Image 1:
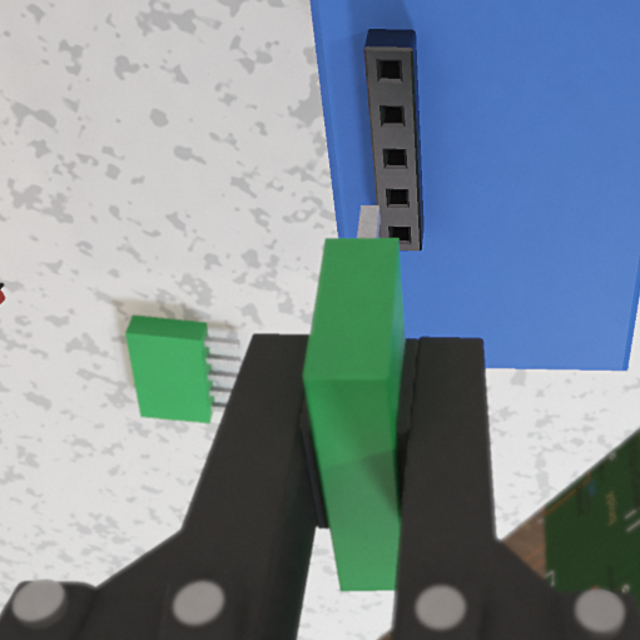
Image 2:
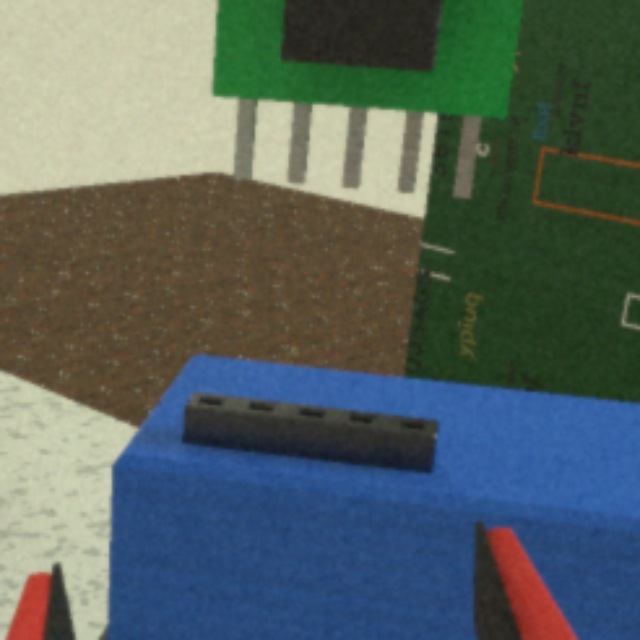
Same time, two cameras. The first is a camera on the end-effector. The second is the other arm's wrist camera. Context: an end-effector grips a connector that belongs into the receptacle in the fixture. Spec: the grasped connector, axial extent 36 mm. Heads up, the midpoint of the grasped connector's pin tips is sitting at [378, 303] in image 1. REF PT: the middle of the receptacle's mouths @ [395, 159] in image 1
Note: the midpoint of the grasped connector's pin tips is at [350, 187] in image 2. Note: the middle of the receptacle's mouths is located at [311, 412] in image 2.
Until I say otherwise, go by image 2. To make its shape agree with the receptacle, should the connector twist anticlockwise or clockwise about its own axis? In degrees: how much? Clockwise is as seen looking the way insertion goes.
0°

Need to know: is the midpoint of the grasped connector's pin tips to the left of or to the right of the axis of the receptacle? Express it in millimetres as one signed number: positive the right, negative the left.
2.4

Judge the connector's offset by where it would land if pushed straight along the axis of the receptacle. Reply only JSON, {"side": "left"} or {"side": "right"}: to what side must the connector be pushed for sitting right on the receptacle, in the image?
{"side": "left"}

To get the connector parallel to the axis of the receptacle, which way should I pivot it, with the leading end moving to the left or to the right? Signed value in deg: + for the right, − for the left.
0

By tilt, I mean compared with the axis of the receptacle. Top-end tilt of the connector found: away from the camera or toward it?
The top end is tilted 2° away from the camera.

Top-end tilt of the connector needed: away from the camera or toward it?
The top end needs tilting 2° toward the camera.
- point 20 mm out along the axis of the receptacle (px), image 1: [384, 230]
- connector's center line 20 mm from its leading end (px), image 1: [369, 403]
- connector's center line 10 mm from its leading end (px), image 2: [358, 114]
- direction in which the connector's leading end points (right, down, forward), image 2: [-0.06, 0.91, 0.42]
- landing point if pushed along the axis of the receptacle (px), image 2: [327, 413]
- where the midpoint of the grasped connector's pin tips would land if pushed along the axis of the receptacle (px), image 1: [397, 171]

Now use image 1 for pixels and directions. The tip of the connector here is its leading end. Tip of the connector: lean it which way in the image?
Right

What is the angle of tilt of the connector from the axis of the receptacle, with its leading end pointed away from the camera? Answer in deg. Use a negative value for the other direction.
1
